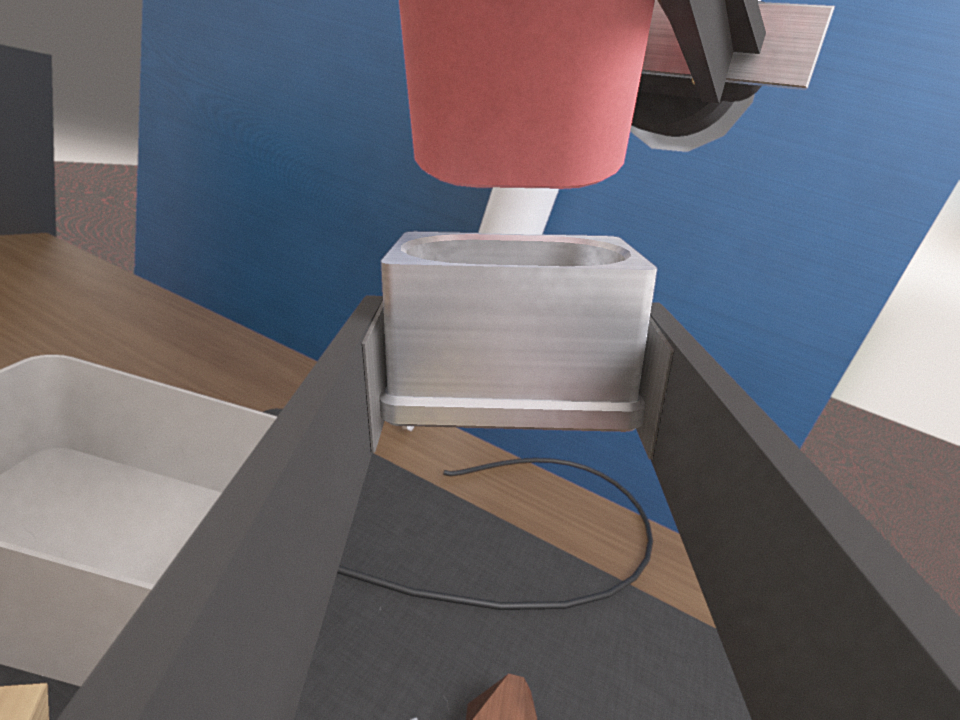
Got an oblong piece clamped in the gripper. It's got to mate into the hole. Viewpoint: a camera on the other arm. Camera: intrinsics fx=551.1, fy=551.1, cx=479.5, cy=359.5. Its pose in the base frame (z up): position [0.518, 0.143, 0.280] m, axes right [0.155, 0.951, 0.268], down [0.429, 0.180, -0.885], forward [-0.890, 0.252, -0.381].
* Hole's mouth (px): (515, 248)
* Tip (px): (518, 157)
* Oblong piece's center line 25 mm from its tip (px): (525, 2)
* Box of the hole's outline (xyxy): [406, 235, 624, 265]
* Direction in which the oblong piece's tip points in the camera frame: [0.01, 0.68, 0.74]
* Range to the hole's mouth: 10.8 cm
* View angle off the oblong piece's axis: 63 deg
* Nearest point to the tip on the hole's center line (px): (519, 158)
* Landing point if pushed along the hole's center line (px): (514, 244)
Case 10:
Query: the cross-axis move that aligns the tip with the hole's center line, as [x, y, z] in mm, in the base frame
[3.4, -0.6, 0.0]
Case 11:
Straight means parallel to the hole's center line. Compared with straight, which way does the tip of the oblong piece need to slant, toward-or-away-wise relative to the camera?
Toward the camera
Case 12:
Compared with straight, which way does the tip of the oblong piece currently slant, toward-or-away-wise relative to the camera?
Away from the camera
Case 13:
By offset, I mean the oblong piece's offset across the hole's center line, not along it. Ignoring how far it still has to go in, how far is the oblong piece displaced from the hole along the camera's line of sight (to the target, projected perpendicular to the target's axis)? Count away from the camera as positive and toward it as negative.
+3.5 mm
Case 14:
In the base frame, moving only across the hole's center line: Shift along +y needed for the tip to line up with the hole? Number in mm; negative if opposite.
-0.6
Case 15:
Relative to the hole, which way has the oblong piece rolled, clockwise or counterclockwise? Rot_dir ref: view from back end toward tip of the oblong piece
Clockwise
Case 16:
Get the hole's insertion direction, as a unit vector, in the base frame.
[0.05, 0.24, -0.97]
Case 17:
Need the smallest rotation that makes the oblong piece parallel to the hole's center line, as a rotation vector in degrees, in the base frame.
[-5, -24, -6]
